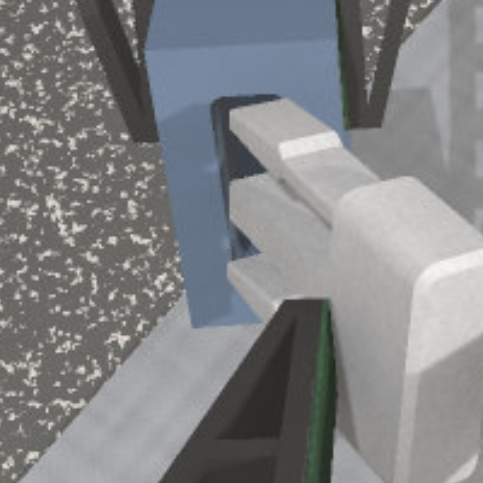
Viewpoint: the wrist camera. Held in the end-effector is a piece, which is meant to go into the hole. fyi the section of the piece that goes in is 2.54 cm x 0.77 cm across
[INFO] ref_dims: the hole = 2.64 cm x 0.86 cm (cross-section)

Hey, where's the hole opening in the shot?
[258, 193]
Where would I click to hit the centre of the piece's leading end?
[257, 191]
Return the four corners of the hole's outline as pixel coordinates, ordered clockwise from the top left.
[208, 97], [284, 92], [305, 280], [235, 284]
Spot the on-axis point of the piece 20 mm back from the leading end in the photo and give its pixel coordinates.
[344, 277]
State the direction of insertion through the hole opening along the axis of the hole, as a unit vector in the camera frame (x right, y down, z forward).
[-0.08, -0.59, 0.81]
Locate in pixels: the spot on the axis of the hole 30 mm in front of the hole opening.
[249, 348]
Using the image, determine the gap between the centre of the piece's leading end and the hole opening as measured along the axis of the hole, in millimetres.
3
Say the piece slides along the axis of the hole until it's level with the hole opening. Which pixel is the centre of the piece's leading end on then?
[258, 178]
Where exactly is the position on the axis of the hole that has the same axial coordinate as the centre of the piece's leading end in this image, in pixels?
[258, 206]
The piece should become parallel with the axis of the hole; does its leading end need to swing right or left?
Right
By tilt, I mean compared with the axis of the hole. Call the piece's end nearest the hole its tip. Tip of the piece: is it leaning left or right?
Left.
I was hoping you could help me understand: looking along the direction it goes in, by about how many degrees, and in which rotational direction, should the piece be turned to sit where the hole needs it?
8° counterclockwise
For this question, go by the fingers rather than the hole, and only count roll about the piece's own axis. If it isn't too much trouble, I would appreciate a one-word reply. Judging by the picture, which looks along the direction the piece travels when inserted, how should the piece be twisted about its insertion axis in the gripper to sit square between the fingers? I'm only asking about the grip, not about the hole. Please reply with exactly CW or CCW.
CCW
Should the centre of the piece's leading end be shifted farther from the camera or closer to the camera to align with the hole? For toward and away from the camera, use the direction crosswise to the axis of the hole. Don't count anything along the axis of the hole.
Farther
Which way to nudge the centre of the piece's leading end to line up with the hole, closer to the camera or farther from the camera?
Farther
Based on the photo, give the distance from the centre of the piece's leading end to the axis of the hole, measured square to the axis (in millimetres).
2
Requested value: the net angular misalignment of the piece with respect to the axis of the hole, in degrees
30
